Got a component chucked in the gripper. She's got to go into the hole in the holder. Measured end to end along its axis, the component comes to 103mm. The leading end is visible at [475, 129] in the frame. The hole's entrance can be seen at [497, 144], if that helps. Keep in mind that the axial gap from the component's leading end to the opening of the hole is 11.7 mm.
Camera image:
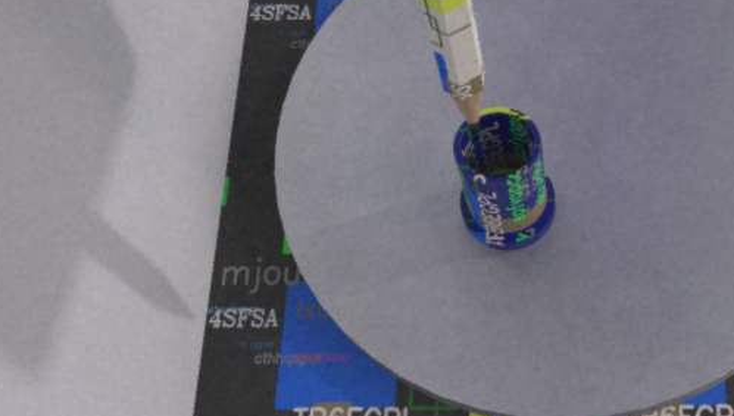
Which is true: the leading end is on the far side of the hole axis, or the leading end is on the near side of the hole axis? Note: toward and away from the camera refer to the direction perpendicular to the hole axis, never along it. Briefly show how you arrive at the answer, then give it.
Leading end at [475, 129], hole at [497, 144]
Gap along the axis ≈ 11.7 mm
Pushed straight in, it lands at [481, 158]
Its miss has a component of 10.7 px to the near side
Scale that way ≈ 4.12 px/mm
Offset = 10.7 / 4.12 = 2.6 mm
Answer: near side

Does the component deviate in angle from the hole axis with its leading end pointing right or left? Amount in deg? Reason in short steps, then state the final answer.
Leading end at [475, 129]
30 mm back along its center line: [454, 37]
If it were straight, that would be at [454, 37]
The difference has a component of 0.4 px right
At about 5.87 px/mm, that's 0.4 / 5.87 = 0.1 mm
Its rear end leans asin(0.1 / 30) = 0° that way
Answer: 0 degrees
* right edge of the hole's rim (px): [533, 137]
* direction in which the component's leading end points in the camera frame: [0.02, 0.33, 0.94]
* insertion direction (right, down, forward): [0.02, 0.33, 0.94]
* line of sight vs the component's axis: 32 degrees
